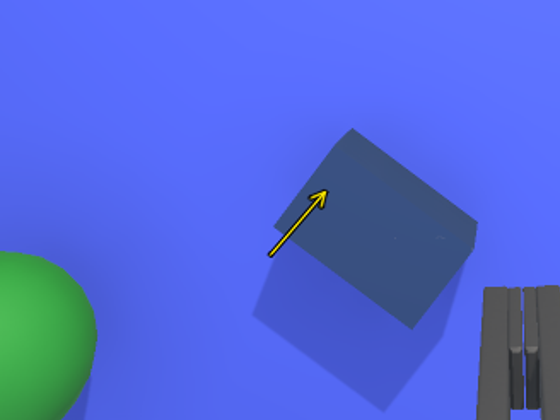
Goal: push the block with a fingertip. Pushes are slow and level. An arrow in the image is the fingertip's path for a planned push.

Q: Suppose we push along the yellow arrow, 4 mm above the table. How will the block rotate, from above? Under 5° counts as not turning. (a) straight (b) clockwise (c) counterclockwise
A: b
